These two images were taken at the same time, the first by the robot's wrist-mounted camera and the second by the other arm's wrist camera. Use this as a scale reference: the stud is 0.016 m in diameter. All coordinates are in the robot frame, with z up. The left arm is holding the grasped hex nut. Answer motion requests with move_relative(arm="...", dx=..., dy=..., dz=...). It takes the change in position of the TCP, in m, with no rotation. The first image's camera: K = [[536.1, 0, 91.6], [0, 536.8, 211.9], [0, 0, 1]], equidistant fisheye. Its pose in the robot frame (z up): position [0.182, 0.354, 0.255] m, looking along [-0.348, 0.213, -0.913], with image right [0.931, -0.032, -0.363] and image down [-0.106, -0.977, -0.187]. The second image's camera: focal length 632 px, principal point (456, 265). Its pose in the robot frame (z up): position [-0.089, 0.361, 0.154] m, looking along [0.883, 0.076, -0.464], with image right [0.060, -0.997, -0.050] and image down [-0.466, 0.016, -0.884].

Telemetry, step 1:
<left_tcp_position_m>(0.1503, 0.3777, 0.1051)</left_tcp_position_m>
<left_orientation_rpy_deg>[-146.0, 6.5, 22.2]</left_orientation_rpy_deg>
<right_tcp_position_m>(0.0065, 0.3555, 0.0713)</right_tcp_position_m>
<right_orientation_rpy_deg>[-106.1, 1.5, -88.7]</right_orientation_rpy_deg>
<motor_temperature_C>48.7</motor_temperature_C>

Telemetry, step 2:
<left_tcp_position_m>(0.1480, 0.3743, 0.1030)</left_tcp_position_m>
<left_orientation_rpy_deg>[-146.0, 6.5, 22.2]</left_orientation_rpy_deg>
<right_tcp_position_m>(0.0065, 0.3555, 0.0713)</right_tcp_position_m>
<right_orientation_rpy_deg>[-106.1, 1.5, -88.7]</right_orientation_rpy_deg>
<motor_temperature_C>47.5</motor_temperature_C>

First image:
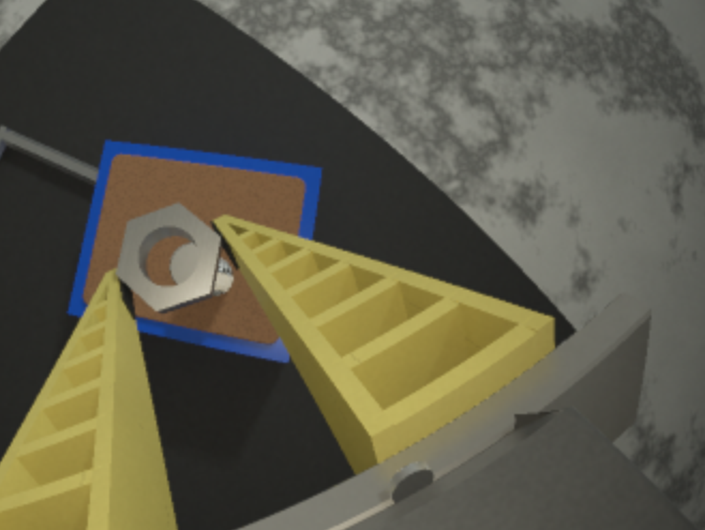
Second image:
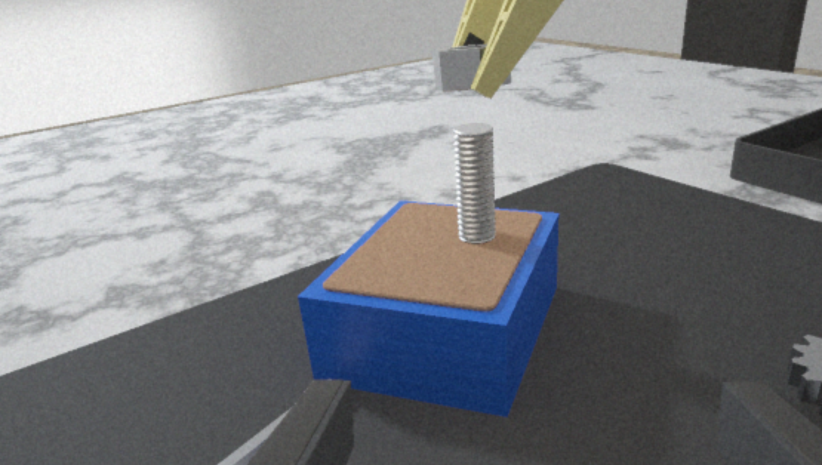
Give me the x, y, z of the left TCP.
(0.1480, 0.3743, 0.1030)
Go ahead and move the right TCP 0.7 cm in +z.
move_relative(arm="right", dx=0.0000, dy=0.0000, dz=0.0070)
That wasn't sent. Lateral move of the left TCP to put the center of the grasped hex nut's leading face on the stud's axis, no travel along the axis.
move_relative(arm="left", dx=0.0024, dy=0.0006, dz=0.0000)
